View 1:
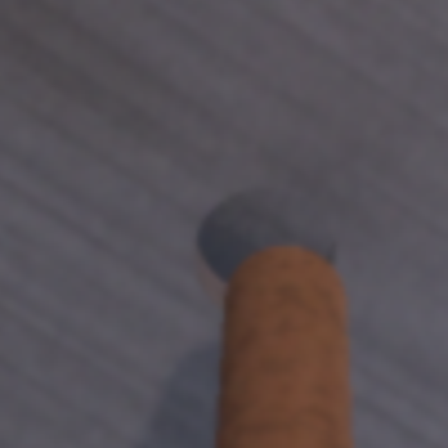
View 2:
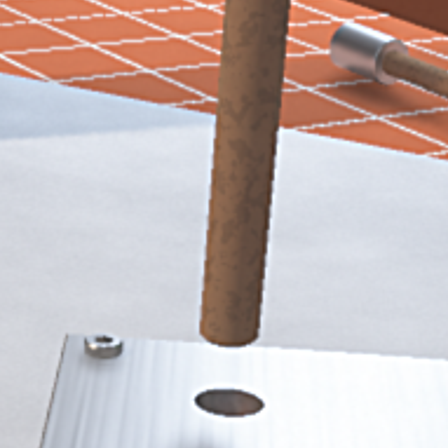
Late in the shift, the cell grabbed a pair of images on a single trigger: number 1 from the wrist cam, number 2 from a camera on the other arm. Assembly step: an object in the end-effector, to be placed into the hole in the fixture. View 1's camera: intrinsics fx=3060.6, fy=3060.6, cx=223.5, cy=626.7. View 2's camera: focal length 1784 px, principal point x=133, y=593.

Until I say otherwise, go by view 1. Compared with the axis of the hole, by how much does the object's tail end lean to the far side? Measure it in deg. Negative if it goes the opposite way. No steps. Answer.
0
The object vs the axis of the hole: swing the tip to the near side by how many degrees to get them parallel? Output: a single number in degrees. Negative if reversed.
0
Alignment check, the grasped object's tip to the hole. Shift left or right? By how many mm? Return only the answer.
1.4 mm left
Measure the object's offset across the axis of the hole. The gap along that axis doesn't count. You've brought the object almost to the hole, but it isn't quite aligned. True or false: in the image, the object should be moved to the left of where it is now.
True
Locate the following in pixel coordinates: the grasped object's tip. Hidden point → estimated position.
x=285, y=300
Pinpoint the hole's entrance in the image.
x=263, y=256
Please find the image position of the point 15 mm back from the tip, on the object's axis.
x=284, y=390
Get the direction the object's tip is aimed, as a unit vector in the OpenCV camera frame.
[0.02, -0.44, 0.90]
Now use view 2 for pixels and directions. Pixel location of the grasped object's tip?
x=228, y=338
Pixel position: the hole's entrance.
x=229, y=402
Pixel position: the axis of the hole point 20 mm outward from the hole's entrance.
x=242, y=249
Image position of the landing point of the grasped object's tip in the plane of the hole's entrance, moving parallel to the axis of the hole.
x=223, y=398
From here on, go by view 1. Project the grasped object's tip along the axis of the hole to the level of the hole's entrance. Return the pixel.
x=286, y=257
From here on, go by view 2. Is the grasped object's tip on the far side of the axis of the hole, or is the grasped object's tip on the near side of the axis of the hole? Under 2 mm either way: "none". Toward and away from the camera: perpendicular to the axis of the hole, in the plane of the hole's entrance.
none
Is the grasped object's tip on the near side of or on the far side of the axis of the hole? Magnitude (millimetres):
1.1 mm to the far side
